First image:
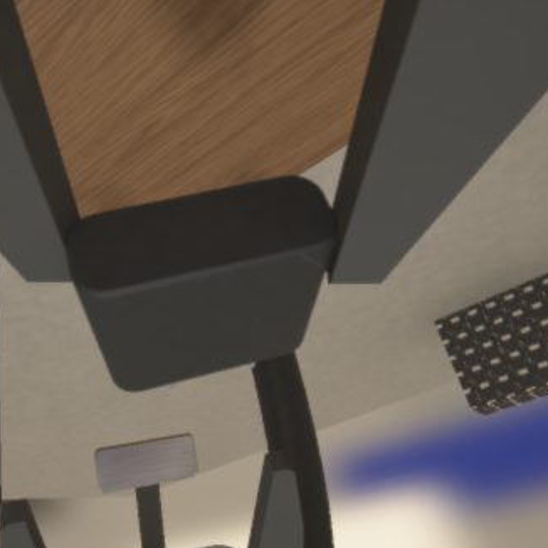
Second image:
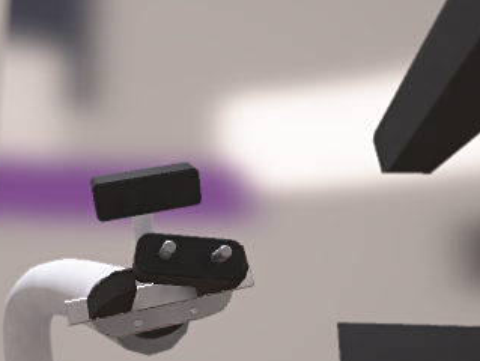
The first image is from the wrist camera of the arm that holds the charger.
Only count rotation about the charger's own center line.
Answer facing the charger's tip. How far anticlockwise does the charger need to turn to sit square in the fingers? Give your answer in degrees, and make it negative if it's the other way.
16
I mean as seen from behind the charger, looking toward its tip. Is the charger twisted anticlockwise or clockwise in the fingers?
anticlockwise
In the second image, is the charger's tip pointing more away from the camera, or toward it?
toward
